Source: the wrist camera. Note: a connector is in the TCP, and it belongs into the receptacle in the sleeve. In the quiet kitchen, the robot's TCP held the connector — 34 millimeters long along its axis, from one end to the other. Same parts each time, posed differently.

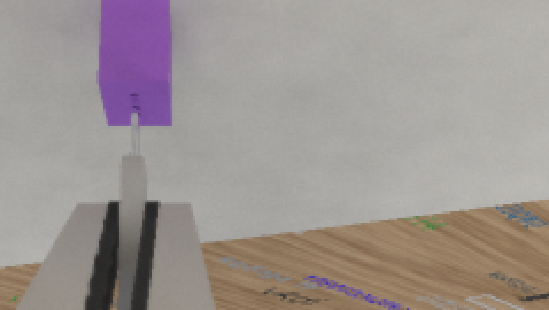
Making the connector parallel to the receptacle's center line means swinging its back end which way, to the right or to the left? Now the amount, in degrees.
0°
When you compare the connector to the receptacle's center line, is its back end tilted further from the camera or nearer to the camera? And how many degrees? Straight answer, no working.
0°
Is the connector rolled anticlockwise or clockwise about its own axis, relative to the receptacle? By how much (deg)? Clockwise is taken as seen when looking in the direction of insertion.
0°
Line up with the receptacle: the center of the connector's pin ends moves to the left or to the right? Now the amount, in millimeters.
0.0 mm
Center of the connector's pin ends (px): (136, 122)
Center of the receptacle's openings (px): (136, 104)
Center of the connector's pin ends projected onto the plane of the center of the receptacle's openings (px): (136, 104)

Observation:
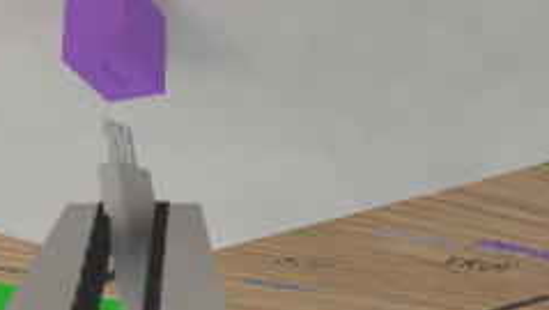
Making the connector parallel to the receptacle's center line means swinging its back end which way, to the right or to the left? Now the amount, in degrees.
11° left
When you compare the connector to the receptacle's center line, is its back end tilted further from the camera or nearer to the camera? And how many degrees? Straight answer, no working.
5° further
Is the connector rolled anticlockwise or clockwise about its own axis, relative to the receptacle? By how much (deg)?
6° anticlockwise
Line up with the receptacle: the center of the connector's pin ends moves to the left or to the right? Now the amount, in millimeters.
0.5 mm left
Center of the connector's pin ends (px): (116, 122)
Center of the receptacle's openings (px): (114, 77)
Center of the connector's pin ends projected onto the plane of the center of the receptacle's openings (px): (118, 65)

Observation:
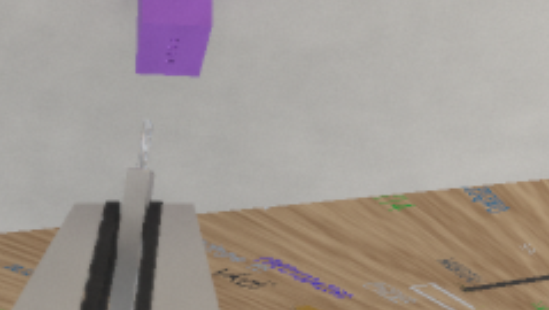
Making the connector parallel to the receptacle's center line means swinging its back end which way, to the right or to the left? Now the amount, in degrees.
7° right
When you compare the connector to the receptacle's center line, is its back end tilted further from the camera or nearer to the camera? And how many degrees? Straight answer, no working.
19° further
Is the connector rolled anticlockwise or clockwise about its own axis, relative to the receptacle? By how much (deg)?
7° anticlockwise
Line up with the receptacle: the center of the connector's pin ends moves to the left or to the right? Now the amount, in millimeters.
3.6 mm right
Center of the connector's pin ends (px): (148, 121)
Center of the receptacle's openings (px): (172, 51)
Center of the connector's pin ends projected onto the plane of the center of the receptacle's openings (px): (150, 48)

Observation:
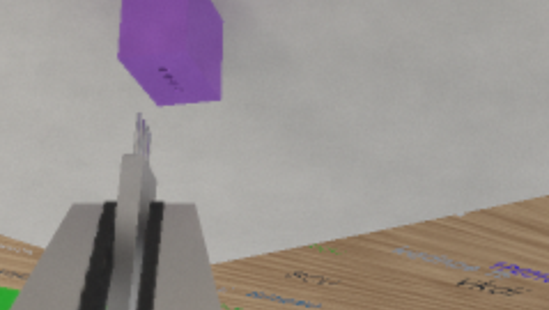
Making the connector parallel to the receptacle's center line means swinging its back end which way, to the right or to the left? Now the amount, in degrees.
2° right
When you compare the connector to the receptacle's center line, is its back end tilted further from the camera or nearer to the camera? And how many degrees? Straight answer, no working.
1° nearer
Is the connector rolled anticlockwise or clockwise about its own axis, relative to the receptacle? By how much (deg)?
9° clockwise
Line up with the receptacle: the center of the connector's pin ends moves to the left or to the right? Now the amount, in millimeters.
3.9 mm right
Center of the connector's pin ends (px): (144, 123)
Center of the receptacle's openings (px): (171, 80)
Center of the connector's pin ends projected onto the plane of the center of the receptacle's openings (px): (146, 98)

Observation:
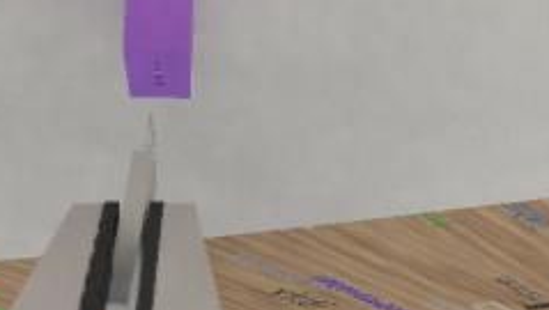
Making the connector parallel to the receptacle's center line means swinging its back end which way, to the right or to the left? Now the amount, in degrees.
7° right
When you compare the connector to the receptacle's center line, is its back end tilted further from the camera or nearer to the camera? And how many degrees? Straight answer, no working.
7° nearer
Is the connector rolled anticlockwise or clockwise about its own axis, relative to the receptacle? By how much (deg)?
0°
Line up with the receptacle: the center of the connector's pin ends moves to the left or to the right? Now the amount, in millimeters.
0.4 mm right
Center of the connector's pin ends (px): (153, 127)
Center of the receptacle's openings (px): (158, 74)
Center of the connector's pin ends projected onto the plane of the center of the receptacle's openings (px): (156, 68)

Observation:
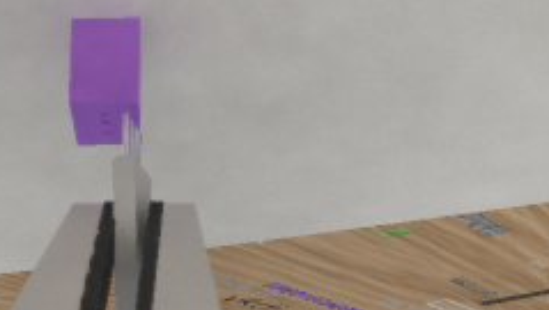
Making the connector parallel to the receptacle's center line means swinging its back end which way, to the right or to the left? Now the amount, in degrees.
1° left
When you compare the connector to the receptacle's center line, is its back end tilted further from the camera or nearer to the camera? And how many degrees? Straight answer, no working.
0°
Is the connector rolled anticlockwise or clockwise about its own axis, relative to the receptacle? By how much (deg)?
13° anticlockwise
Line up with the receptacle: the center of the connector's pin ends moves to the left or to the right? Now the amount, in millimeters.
4.0 mm left
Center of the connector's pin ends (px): (131, 122)
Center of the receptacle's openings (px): (106, 124)
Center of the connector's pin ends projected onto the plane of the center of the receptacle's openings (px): (131, 121)

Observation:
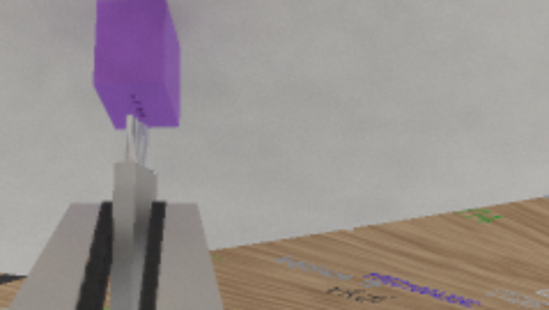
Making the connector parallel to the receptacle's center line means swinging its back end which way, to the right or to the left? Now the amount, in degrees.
0°
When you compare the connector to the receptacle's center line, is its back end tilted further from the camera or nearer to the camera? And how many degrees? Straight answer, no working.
11° further
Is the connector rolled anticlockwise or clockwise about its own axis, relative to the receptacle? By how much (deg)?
9° anticlockwise
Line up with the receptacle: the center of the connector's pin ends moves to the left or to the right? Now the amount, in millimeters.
0.0 mm
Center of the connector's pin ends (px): (137, 120)
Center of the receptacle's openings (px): (138, 106)
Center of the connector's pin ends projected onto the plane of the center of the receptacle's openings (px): (138, 106)

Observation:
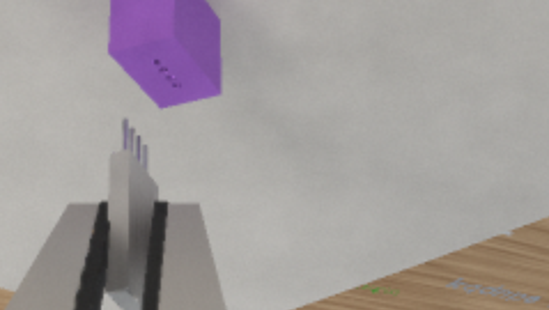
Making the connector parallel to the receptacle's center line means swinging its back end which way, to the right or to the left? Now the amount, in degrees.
0°
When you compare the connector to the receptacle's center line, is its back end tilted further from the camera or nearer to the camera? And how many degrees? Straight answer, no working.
10° nearer
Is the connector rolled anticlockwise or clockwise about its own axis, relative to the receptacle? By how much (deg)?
1° clockwise
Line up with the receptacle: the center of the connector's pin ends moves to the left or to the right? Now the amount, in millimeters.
5.0 mm right
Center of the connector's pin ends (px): (135, 133)
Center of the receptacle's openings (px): (166, 74)
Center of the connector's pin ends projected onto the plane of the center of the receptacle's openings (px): (135, 118)
